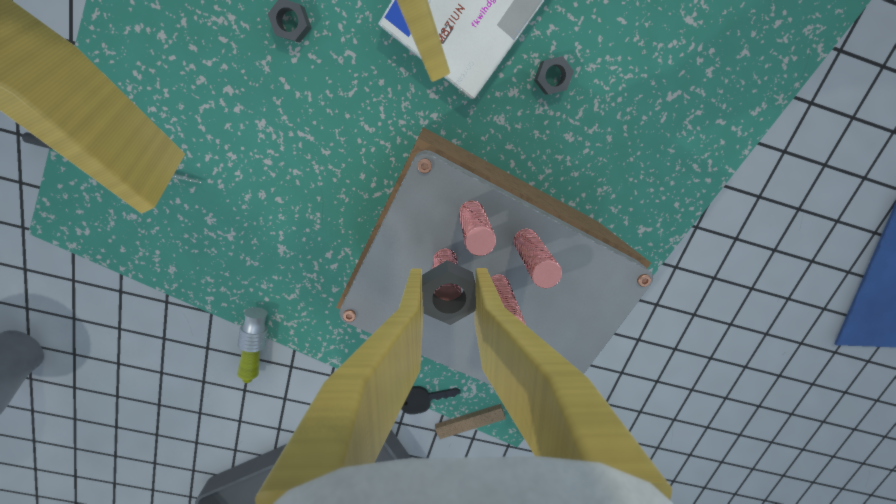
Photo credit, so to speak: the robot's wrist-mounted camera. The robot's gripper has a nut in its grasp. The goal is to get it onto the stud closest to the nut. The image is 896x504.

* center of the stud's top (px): x=447, y=298
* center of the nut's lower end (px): x=448, y=286
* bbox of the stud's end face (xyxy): [432, 285, 461, 312]
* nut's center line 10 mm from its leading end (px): x=449, y=298
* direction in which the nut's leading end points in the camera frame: [-0.04, -0.37, 0.93]
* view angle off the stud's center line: 27°

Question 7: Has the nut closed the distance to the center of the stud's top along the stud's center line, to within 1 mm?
yes
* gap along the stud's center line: 0.5 mm
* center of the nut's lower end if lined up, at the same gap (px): x=447, y=299
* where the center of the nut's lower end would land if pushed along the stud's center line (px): x=448, y=285

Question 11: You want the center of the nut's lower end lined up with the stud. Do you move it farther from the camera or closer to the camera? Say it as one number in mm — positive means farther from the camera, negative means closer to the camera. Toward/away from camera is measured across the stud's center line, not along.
5.7

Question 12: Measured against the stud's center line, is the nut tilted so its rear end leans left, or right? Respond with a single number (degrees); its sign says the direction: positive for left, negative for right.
-1
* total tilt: 2°
